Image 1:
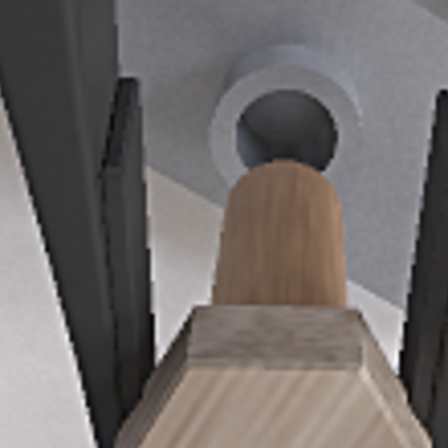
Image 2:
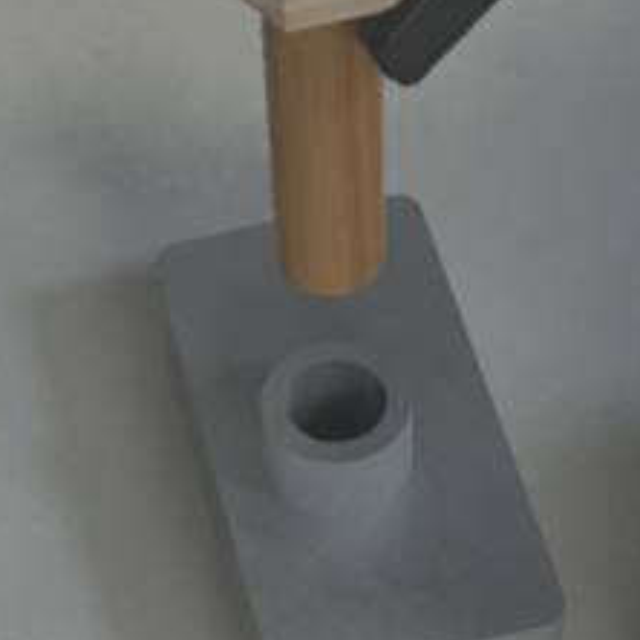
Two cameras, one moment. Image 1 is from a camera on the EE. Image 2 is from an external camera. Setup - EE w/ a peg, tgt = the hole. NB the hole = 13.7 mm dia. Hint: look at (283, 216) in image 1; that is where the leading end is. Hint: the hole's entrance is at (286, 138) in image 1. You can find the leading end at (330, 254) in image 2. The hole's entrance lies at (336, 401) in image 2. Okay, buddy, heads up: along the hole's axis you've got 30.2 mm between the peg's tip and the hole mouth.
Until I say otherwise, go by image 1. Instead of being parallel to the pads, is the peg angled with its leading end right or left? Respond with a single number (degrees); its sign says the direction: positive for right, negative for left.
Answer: 0
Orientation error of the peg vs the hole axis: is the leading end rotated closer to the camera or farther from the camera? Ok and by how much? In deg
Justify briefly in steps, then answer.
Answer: Leading end at (283, 216)
50 mm back along its center line: (274, 430)
If it were straight, that would be at (275, 432)
The difference has a component of 1.6 px closer to the camera
At about 10.79 px/mm, that's 1.6 / 10.79 = 0.1 mm
Its tail end leans asin(0.1 / 50) = 0° that way
=> 0 degrees
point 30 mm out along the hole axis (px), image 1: (282, 216)
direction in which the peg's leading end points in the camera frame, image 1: [-0.02, -0.54, 0.84]
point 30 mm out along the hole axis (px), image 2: (330, 255)
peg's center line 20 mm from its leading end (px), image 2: (326, 141)
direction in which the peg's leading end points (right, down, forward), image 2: [0.07, 0.53, 0.85]
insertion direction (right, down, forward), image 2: [0.07, 0.53, 0.85]
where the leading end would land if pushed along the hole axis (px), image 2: (336, 401)
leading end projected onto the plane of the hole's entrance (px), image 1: (286, 138)
